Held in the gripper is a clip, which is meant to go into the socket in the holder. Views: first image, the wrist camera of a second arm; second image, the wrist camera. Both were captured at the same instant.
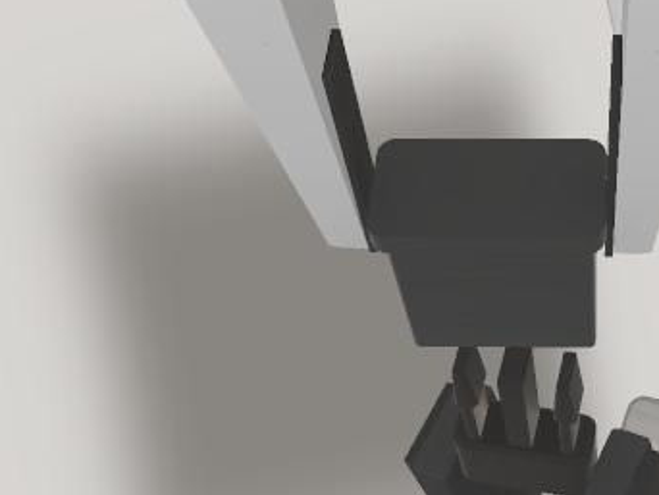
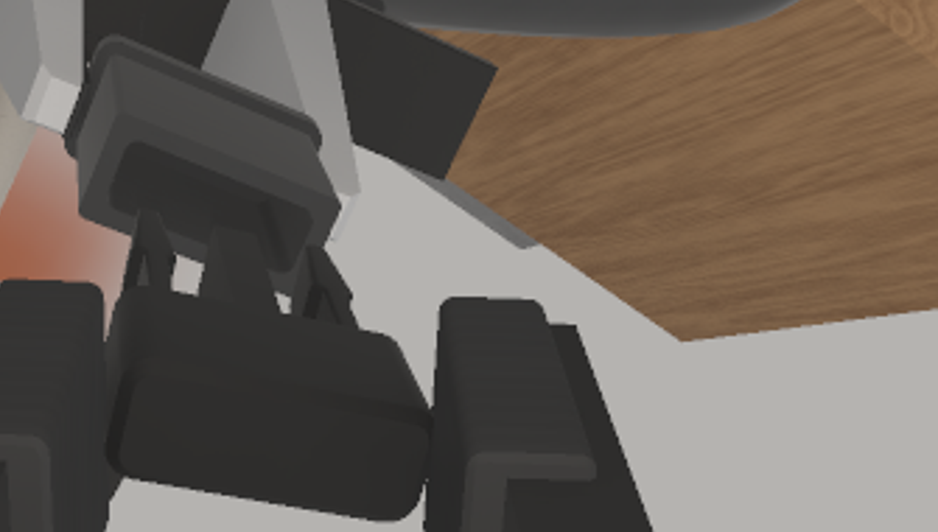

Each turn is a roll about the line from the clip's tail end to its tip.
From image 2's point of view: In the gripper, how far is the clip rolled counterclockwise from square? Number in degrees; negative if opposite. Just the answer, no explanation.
-13
